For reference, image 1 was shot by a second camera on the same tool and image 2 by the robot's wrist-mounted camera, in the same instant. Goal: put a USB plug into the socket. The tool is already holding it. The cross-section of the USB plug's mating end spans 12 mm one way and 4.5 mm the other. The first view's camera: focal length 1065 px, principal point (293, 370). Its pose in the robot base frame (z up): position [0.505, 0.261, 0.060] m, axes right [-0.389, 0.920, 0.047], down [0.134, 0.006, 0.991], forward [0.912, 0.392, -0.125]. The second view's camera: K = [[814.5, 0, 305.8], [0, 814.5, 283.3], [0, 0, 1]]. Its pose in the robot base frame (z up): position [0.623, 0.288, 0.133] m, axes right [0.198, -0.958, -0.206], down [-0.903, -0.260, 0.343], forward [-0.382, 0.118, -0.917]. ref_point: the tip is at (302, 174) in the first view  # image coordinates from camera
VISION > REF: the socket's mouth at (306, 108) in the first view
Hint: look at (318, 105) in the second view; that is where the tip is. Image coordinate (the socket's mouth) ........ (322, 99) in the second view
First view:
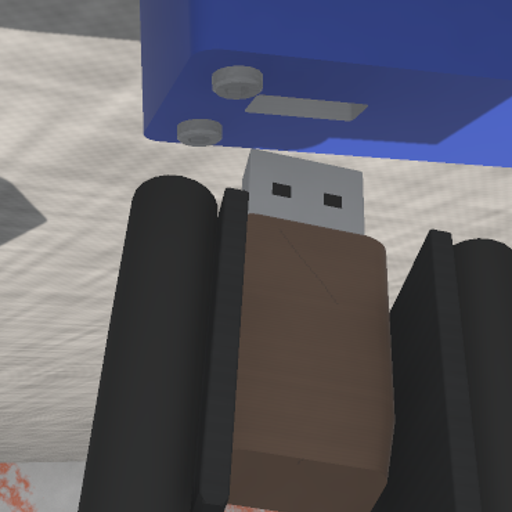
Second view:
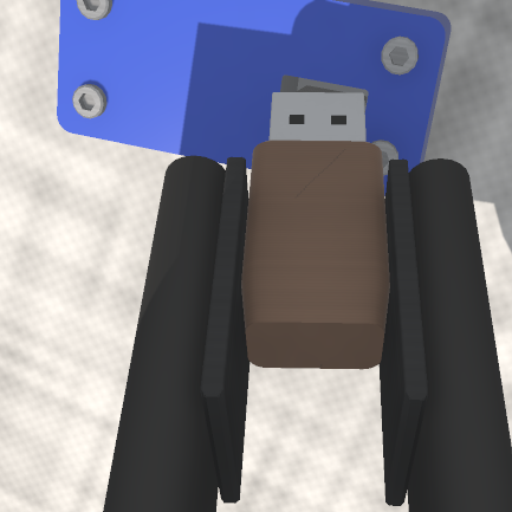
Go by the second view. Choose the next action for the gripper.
Tilt the USB plug's back end 9.2° left and 30.4° up in the image, pivoting on its tip. Turn it 5.2° clockwise, as seen from its back end. Move the USB plug 0.0007 m left. Then slide it straight in.
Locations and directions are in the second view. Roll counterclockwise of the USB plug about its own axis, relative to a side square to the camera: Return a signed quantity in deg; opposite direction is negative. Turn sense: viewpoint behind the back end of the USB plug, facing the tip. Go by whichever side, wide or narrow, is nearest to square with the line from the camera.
0.0
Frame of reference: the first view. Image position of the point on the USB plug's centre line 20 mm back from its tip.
(299, 316)
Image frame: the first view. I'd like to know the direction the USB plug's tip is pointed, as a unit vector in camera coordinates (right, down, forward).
[0.02, -0.78, 0.63]
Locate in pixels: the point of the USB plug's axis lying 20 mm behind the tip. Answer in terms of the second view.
(316, 214)
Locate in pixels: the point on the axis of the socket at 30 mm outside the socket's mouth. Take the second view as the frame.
(270, 138)
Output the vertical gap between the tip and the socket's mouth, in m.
0.0071
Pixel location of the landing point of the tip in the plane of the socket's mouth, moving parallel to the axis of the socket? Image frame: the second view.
(327, 97)
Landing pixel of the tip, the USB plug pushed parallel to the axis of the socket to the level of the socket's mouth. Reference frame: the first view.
(299, 109)
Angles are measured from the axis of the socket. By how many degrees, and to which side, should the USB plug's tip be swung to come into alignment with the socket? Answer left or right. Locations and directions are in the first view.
2.5 degrees, left
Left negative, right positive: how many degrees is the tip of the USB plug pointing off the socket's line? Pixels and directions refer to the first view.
2.5°
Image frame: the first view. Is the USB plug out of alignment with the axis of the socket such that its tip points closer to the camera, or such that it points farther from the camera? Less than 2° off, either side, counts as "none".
Farther
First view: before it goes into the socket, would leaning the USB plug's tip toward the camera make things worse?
no
